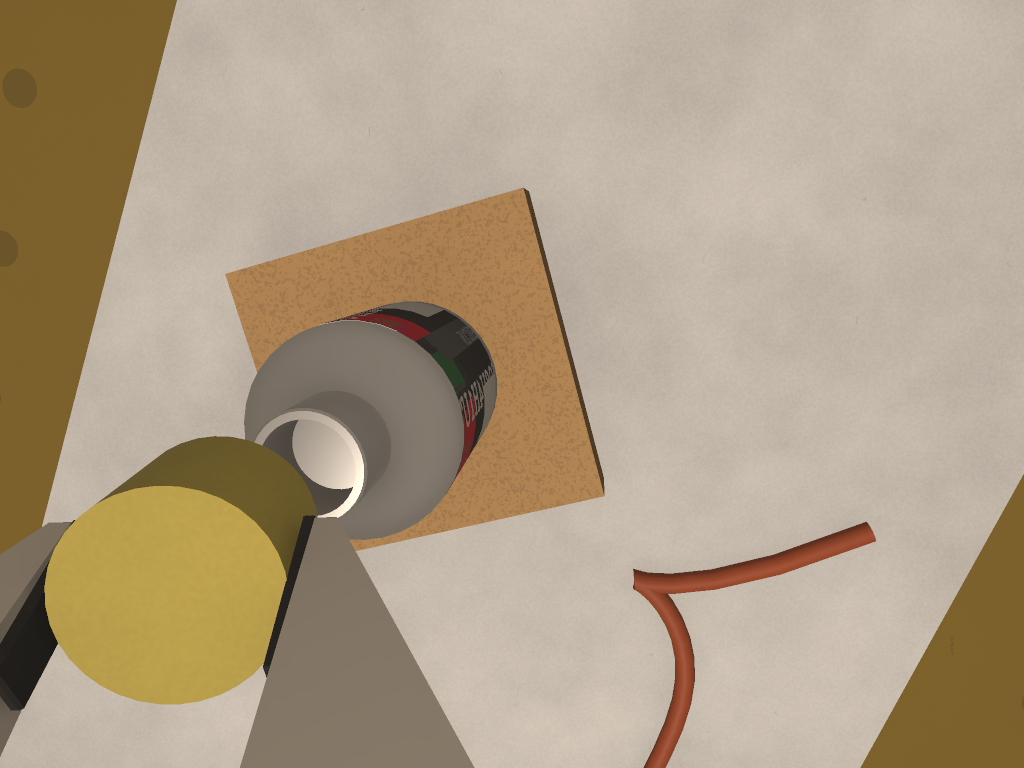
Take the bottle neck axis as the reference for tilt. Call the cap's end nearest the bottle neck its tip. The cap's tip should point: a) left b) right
b
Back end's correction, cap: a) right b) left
b
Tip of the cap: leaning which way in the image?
Left
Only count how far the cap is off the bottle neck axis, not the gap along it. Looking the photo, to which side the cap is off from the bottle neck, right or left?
Left
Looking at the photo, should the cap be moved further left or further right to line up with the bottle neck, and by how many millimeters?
Further right, 0.7 mm
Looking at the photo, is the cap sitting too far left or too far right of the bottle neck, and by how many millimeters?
Too far left, 0.7 mm
